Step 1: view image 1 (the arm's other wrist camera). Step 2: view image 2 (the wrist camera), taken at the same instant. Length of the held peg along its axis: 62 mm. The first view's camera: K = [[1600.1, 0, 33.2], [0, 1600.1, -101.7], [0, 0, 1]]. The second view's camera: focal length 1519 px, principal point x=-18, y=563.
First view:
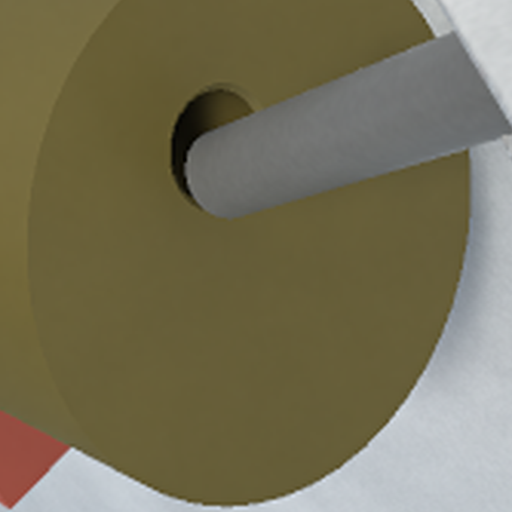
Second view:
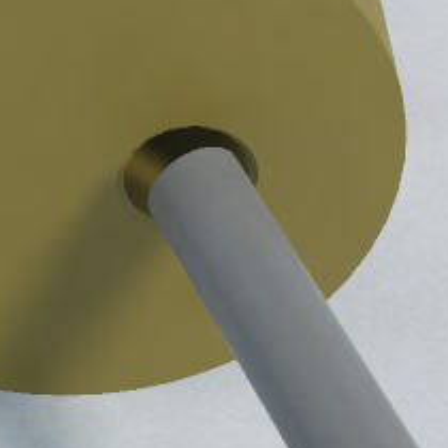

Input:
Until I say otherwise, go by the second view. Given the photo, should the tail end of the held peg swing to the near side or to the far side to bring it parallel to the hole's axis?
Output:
near side
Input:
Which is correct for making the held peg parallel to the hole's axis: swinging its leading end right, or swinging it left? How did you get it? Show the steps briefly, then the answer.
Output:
Leading end at x=193, y=185
20 mm back along its center line: x=301, y=365
If it were straight, that would be at x=213, y=370
The difference has a component of 89.7 px right
At about 13.4 px/mm, that's 89.7 / 13.4 = 6.7 mm
Its tail end leans asin(6.7 / 20) = 20° that way, so its leading end points left
Answer: right
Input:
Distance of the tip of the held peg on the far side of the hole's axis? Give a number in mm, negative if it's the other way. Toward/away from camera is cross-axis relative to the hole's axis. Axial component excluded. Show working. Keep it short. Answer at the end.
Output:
The second view: leading end at x=193, y=185, hole at x=186, y=182
The first view: leading end at x=225, y=173, hole at x=221, y=147
Let g be the gap along the axis, d the offset away from the second view's camera, and s the offset to the right in the second view
s ≈ 0.5 mm
In the second view it looks 0.4 mm out along the axis: 0.68 g + 0.73 d = 0.4
In the first view it looks 2.2 mm across the axis (down is positive): -0.85 d - 0.52 s = 2.2
Solving: g = 3.7 mm, d = -2.9 mm
Answer: -2.9
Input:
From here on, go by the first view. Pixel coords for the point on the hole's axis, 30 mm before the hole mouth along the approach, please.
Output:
x=464, y=197
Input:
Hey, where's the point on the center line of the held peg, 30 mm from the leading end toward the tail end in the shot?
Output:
x=413, y=107
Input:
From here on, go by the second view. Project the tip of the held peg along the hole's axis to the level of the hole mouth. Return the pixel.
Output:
x=189, y=155
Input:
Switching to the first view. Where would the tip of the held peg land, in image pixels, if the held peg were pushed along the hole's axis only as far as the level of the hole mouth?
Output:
x=200, y=168
